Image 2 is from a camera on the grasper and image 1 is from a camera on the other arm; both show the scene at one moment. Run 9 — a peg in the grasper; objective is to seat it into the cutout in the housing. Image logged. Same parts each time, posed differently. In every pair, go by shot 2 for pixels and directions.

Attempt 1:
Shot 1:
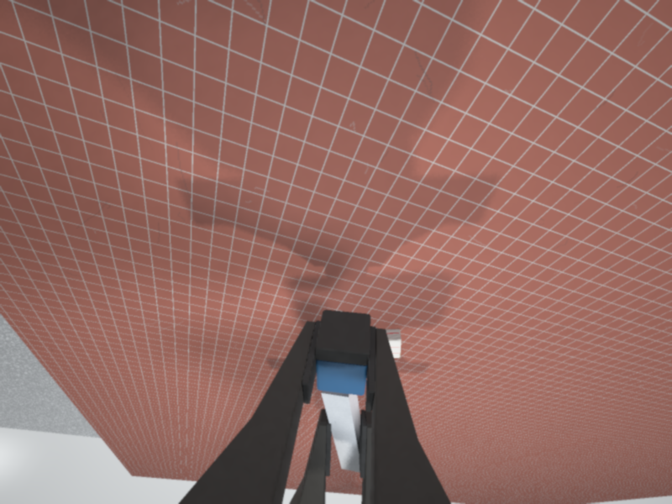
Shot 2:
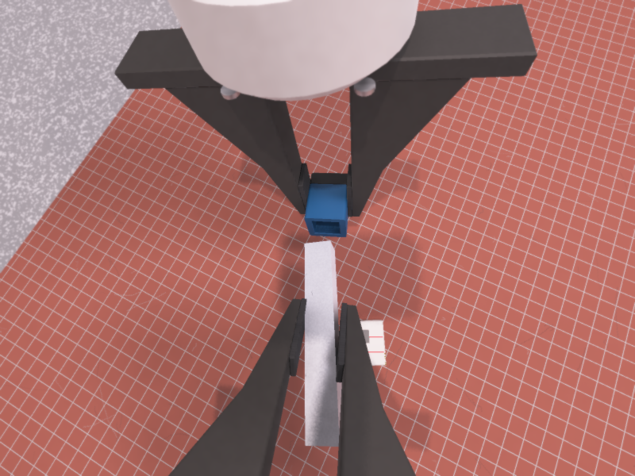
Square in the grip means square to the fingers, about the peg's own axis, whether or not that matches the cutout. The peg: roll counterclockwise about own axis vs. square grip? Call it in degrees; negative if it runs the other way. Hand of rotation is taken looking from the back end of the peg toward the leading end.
+11
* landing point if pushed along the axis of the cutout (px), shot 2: (322, 228)

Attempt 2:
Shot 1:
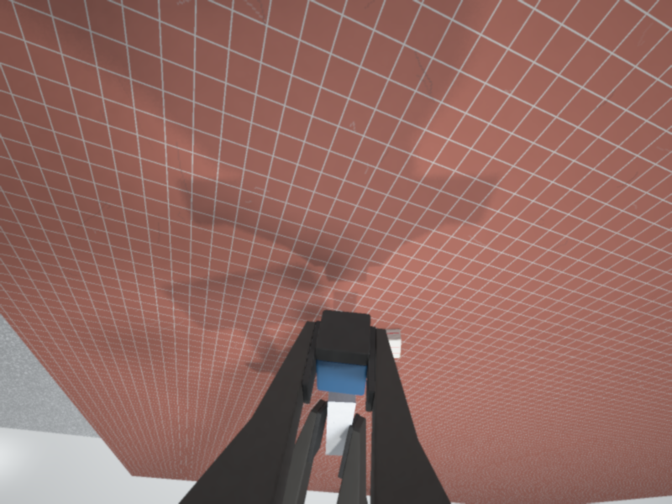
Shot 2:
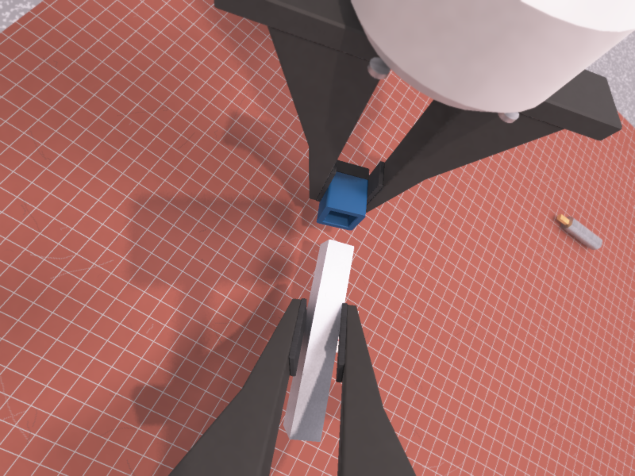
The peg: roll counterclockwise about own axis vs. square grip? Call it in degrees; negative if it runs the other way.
-22
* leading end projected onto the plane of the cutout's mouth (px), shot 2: (339, 219)

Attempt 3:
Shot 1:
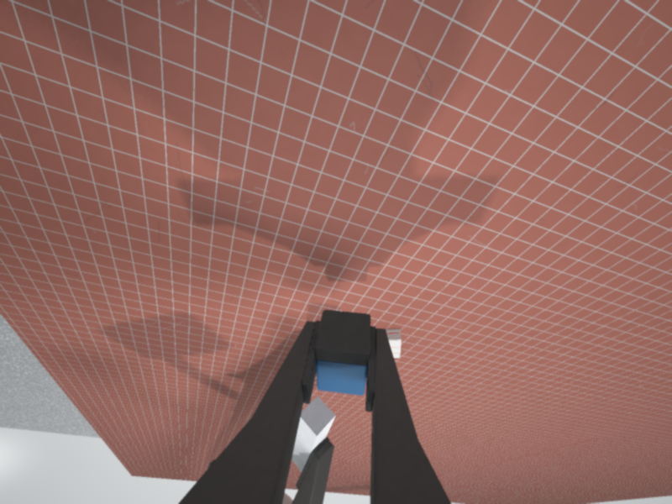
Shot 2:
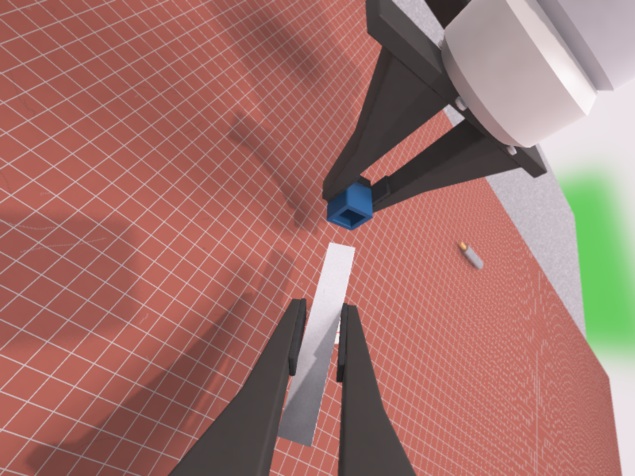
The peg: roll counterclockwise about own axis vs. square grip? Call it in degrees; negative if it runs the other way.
0
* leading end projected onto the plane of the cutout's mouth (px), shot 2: (341, 206)

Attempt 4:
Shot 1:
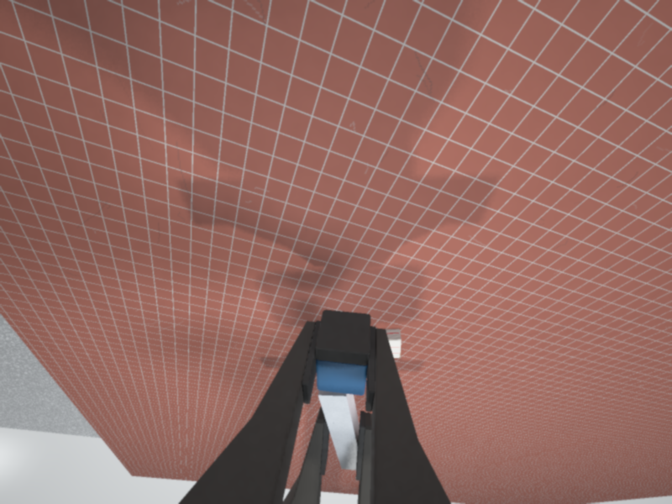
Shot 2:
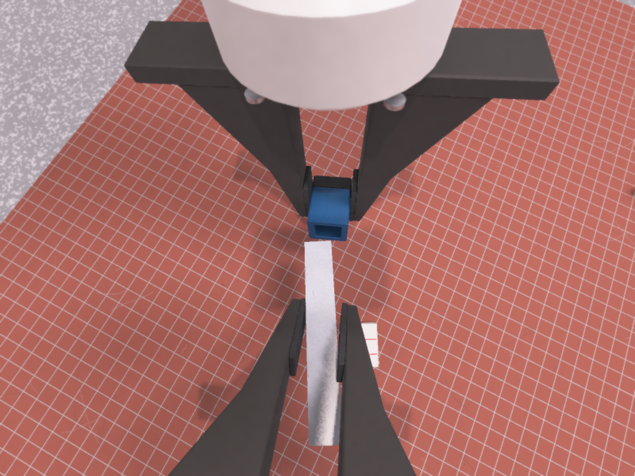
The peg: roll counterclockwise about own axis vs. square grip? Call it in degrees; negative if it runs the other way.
0
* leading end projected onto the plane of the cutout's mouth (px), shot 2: (320, 230)

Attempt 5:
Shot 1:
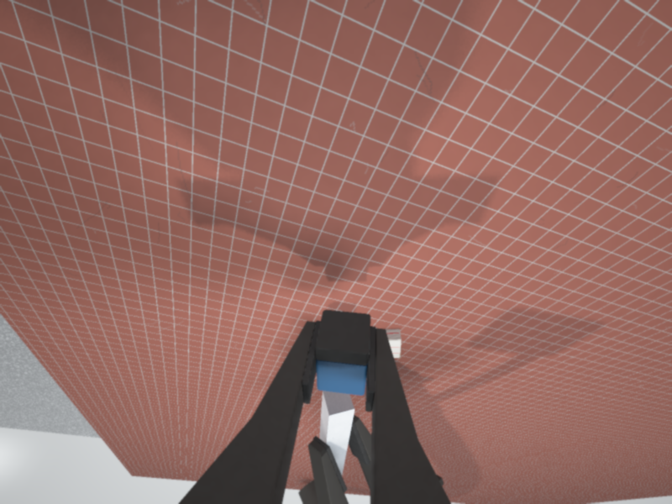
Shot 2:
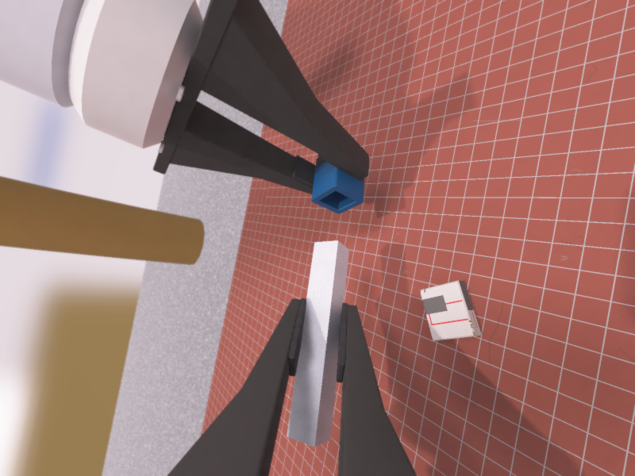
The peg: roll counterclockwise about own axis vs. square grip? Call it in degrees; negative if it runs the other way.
+27
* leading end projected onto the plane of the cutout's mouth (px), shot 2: (335, 202)

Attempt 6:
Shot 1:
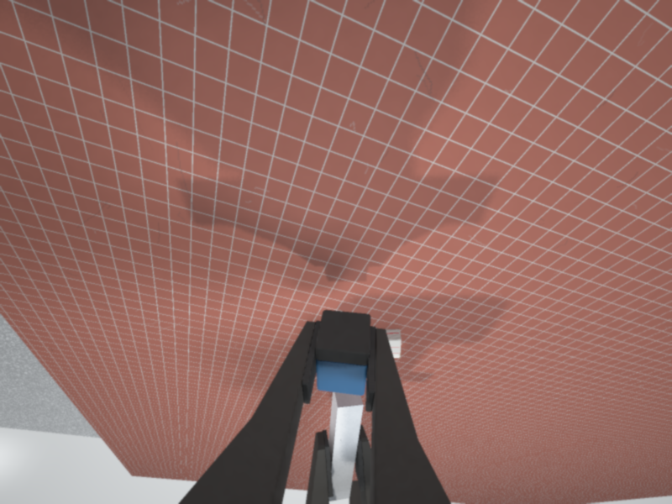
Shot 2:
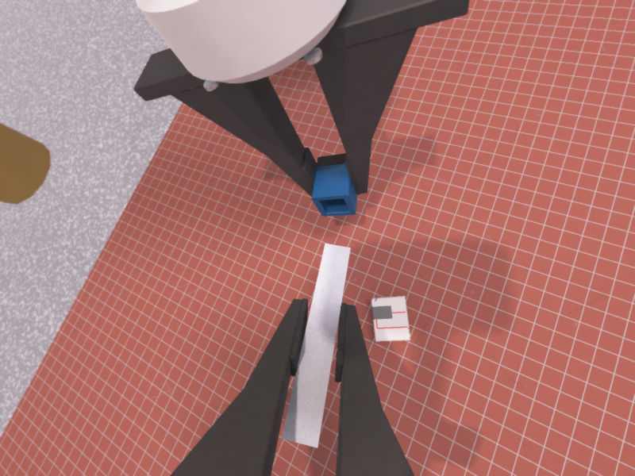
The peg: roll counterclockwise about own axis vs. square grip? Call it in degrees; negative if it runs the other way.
0
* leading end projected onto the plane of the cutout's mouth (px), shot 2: (341, 209)
